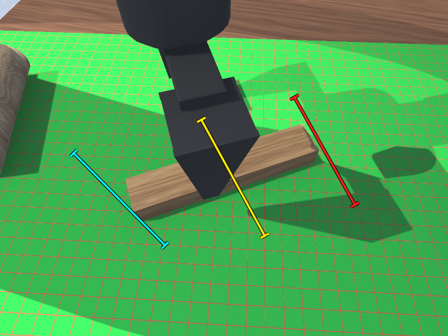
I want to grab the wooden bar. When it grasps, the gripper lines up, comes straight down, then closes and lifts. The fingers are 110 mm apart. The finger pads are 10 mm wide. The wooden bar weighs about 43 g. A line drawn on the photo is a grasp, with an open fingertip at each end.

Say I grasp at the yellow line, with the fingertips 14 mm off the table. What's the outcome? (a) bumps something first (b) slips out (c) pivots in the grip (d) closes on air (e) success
e
